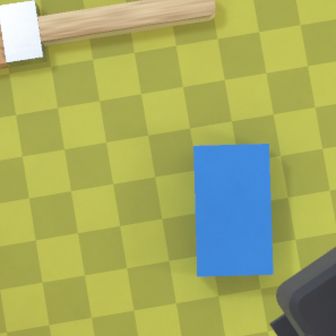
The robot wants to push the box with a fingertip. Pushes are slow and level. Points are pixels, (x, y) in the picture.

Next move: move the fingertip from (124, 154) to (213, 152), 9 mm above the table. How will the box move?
It slides, and turns clockwise by about 25° (seen from above).
